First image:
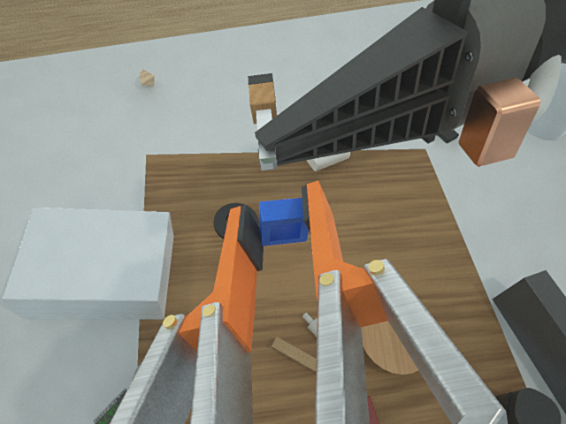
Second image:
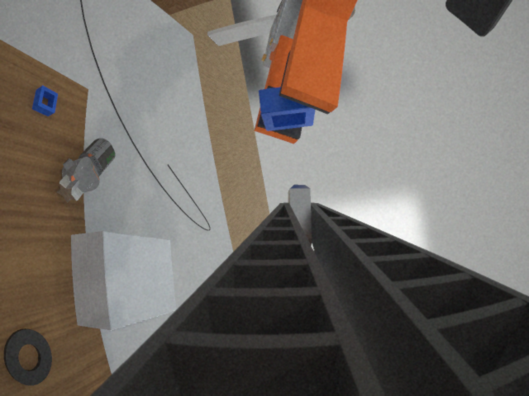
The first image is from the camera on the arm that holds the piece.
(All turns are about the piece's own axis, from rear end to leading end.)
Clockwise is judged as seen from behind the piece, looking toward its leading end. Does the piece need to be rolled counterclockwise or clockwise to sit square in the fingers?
Counterclockwise
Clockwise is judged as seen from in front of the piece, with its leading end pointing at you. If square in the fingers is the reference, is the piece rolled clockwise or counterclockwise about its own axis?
Counterclockwise
